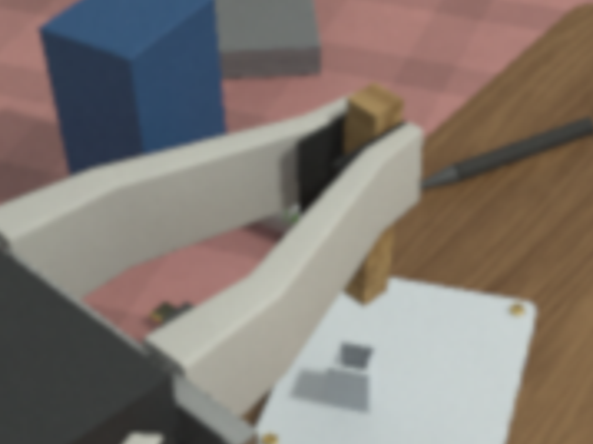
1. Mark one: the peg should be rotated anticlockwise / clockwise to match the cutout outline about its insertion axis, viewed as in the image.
anticlockwise
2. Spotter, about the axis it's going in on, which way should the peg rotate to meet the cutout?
Counterclockwise
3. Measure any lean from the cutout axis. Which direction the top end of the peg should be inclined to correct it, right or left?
It should be inclined to the left.
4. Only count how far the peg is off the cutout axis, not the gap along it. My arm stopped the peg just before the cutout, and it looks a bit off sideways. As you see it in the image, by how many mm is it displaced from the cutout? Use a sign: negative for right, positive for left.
-2.6 mm
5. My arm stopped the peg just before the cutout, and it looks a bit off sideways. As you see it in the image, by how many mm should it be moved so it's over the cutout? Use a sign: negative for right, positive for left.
+2.6 mm
